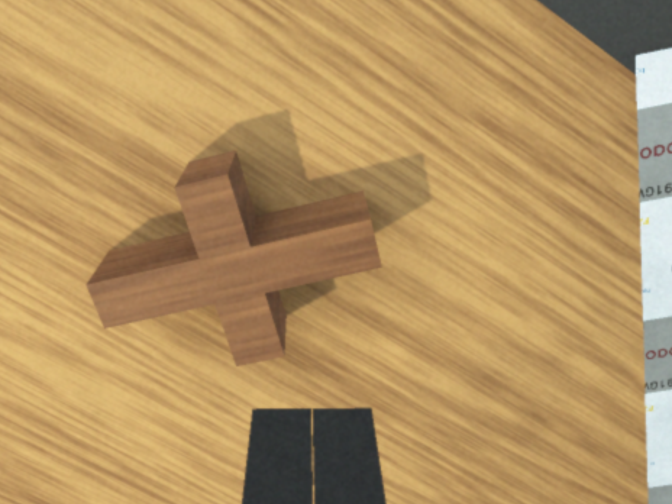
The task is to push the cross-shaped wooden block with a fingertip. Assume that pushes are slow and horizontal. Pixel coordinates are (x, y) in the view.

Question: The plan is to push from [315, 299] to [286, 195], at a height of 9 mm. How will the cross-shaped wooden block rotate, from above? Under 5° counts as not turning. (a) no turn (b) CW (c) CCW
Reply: c
